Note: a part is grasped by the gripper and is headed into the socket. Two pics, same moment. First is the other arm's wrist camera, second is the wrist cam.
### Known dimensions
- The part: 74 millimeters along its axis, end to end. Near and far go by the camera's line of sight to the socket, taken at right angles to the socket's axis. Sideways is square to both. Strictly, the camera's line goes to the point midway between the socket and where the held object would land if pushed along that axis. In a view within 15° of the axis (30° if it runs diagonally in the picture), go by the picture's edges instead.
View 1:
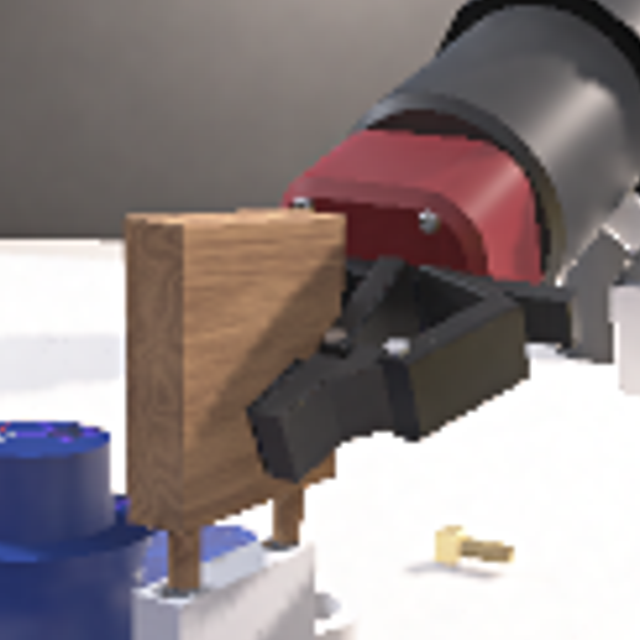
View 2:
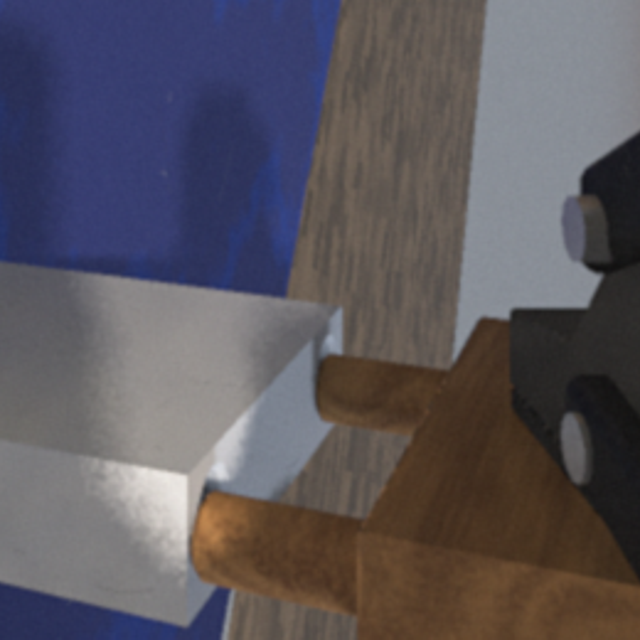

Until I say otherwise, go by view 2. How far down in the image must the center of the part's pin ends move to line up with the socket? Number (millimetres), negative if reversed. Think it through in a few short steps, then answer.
Tip at (270, 450), socket at (277, 439)
Gap along the axis ≈ 0.2 mm
Pushed straight in, it lands at (269, 450)
Its miss has a component of 12.3 px down in the image
Scale that way ≈ 11.42 px/mm
Offset = 12.3 / 11.42 = 1.1 mm
Answer: -1.1
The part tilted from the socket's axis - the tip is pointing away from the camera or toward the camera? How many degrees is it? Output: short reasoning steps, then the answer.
If it were straight, the part would be seen about 74° from end-on
It's seen about 74° from end-on
Its back end leans 74 - 74 = 0°
Answer: 0°
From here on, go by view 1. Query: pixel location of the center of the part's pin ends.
(238, 562)
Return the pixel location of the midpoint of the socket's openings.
(231, 566)
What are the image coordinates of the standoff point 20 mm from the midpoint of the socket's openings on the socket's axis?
(232, 478)
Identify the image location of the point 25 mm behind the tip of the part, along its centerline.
(240, 452)
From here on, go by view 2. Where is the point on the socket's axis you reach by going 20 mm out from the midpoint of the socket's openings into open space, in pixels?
(495, 477)
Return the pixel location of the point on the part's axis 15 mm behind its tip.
(434, 480)
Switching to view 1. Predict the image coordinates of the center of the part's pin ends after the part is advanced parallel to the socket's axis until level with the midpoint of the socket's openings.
(238, 562)
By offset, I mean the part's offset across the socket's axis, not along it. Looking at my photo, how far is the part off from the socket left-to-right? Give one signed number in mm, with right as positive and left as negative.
+1.6 mm
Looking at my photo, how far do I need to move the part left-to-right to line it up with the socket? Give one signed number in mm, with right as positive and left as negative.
-1.6 mm
